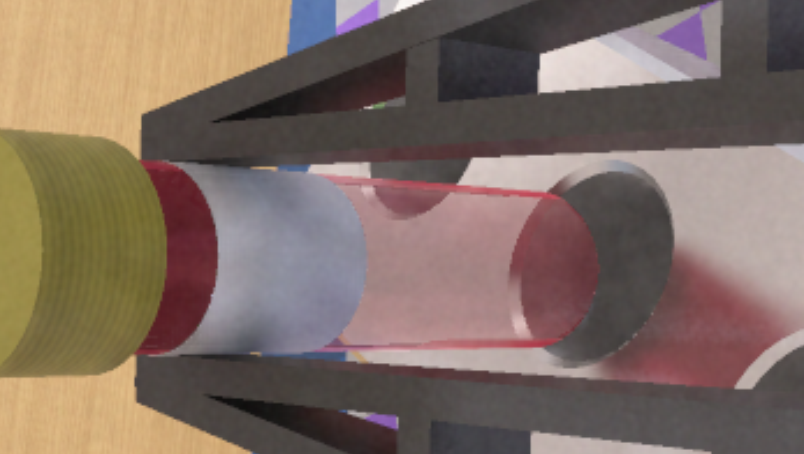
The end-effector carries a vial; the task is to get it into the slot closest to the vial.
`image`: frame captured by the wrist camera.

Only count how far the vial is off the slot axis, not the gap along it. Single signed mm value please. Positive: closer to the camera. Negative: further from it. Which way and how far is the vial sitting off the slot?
1

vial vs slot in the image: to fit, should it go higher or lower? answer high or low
high

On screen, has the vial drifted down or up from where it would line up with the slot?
Down

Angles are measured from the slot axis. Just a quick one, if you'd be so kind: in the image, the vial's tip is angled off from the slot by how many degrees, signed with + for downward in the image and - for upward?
-11°

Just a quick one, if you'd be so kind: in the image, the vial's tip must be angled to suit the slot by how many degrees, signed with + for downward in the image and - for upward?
+11°

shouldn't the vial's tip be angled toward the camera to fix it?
yes
